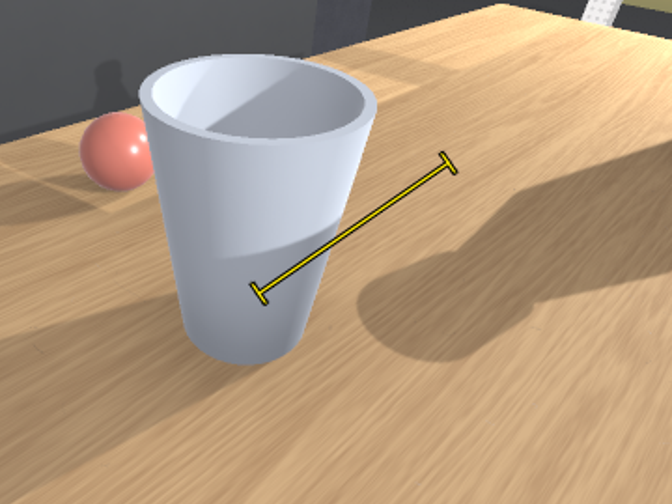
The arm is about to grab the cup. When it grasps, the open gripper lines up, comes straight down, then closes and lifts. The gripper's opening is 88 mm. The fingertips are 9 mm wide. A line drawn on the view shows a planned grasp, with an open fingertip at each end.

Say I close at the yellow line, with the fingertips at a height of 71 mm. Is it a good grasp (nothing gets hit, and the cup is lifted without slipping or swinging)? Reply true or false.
false
